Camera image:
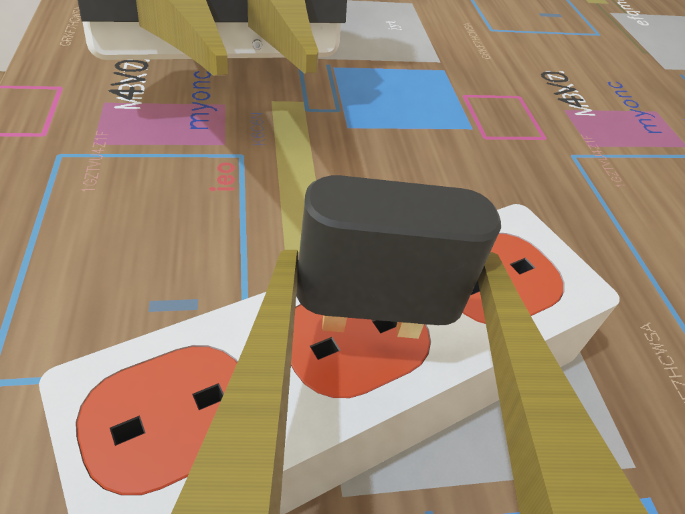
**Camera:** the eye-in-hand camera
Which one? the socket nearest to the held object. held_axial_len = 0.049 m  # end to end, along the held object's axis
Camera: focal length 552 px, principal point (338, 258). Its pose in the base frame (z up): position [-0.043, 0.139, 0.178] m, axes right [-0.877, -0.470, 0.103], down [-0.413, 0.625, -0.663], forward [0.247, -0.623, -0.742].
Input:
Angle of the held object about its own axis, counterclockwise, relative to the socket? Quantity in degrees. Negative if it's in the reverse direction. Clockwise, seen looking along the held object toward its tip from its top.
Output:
-30
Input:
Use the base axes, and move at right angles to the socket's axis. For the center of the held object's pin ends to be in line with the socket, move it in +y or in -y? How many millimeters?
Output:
-y, 1.6 mm
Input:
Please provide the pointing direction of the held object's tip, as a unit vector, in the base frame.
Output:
[0.00, 0.04, -1.00]
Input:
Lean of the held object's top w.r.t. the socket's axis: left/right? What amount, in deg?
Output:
Right, 1°
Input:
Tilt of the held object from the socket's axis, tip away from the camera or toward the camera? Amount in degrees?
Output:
Toward, 2°
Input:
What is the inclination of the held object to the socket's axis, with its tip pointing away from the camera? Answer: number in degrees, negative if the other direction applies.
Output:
-2
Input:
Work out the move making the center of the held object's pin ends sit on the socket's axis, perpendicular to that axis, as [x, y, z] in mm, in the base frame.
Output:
[4.2, -1.6, 0.0]
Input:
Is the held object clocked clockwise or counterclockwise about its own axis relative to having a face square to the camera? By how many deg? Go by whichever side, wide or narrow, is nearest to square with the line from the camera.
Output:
Counterclockwise, 14°
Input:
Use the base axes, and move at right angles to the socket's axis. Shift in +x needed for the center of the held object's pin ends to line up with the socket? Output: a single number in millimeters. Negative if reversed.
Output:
4.2
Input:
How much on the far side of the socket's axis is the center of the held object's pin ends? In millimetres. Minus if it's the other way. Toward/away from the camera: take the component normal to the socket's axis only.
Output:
-2.6
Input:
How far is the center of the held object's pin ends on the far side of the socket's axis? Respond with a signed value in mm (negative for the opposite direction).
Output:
-2.6
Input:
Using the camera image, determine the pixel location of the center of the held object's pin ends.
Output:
(370, 330)
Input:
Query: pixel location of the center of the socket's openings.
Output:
(356, 335)
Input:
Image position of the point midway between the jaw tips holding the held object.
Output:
(387, 258)
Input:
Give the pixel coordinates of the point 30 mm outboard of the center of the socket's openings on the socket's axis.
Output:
(370, 272)
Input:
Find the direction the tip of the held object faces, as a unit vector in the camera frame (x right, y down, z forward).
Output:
[-0.12, 0.69, 0.72]
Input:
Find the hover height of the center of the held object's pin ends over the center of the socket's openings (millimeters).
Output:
8.1 mm
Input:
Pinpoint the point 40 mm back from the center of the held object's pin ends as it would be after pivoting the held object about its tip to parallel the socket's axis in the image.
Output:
(394, 235)
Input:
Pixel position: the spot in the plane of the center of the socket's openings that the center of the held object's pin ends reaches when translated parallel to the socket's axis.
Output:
(366, 345)
